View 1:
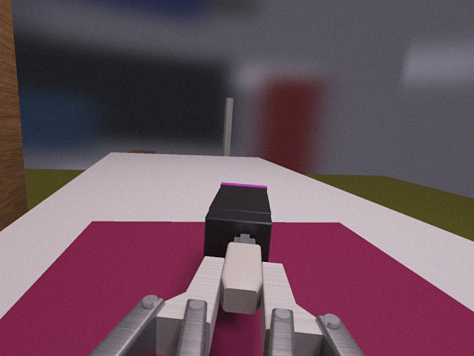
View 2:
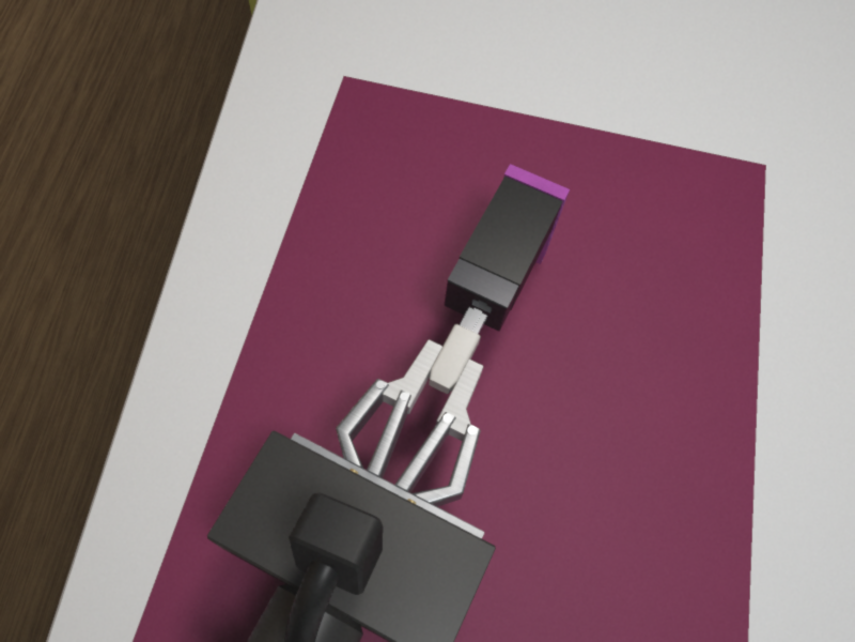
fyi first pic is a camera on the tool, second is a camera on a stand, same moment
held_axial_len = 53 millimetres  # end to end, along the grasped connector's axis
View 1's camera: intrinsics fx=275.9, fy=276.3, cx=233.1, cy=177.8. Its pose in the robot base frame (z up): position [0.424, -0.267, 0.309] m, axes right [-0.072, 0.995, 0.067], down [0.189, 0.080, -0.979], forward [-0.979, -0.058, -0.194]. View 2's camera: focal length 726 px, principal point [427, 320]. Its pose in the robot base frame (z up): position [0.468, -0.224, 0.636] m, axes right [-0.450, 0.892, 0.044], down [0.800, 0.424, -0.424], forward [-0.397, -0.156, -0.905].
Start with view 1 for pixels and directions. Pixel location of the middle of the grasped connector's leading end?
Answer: [244, 243]

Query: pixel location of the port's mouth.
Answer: [245, 239]

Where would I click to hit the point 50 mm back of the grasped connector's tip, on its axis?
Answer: [240, 297]

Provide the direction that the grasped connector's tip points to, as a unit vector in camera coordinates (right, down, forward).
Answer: [0.07, -0.19, 0.98]

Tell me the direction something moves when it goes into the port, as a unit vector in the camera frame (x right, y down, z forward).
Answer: [0.07, -0.19, 0.98]

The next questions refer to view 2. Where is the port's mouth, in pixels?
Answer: [481, 306]

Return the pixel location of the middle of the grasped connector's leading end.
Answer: [477, 313]

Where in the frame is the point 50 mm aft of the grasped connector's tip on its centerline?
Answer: [440, 383]

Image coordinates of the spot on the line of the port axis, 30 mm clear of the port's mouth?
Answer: [460, 346]

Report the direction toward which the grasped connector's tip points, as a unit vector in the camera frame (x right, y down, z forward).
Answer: [0.45, -0.80, 0.40]

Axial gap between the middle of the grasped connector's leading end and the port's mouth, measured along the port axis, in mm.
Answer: 5.8 mm

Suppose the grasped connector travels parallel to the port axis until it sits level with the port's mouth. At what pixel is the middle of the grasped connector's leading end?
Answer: [481, 305]

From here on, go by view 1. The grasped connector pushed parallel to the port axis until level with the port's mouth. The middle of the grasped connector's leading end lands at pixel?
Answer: [244, 238]
